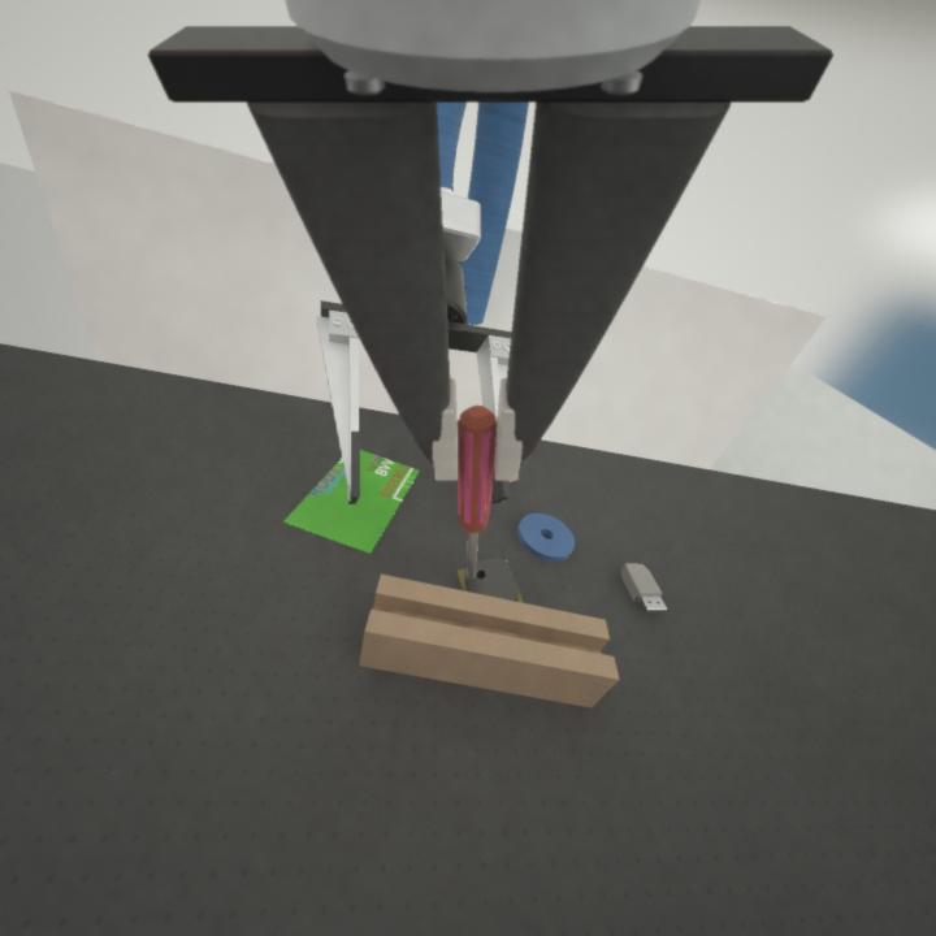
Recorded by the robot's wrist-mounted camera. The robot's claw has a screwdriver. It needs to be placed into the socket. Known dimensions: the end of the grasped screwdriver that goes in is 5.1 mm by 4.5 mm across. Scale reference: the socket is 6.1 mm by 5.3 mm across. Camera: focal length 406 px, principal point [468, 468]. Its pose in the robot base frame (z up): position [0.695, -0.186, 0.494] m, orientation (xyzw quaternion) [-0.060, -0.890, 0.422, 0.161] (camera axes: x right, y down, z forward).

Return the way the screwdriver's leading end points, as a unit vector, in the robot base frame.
[-0.25, -0.07, -0.97]
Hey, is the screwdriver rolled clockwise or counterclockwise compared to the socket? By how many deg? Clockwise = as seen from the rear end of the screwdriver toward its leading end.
Hard to tell from this view: probably between 9 deg clockwise and 30 deg counterclockwise. A closer look or another angle would help.
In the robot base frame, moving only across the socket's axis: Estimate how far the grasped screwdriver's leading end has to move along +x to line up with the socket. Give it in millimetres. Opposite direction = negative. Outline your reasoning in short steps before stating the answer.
Move right ≈ 5.3 mm, along [-0.93, 0.28, 0.23]
Move to the far side ≈ 1.4 mm, along [-0.27, -0.96, 0.07]
x: 5.3 × -0.93 + 1.4 × -0.27 = -5.3 mm
Final answer: -5.3
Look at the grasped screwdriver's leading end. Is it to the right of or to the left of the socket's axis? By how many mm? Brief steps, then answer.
Leading end at [471, 575], socket at [480, 574]
Gap along the axis ≈ 0.3 mm
Pushed straight in, it lands at [471, 576]
Its miss has a component of 9.4 px left
Scale that way ≈ 1.79 px/mm
Offset = 9.4 / 1.79 = 5.3 mm
Final answer: 5.3 mm left
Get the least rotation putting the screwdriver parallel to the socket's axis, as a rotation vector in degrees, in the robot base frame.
[4, 0, -1]
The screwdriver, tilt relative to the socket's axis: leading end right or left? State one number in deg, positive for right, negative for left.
-1
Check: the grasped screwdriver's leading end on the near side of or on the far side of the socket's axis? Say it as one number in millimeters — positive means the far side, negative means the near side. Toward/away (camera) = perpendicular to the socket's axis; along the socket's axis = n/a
-1.4
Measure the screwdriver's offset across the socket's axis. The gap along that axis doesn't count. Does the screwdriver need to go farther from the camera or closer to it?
Farther from the camera, by 1.4 mm.
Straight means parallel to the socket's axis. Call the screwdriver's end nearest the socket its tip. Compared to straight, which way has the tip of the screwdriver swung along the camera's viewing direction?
Away from the camera
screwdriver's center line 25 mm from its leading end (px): [472, 550]
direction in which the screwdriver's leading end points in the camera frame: [-0.01, 0.71, 0.71]
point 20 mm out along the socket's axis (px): [481, 552]
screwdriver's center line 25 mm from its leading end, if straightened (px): [471, 547]
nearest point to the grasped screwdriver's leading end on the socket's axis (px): [480, 574]
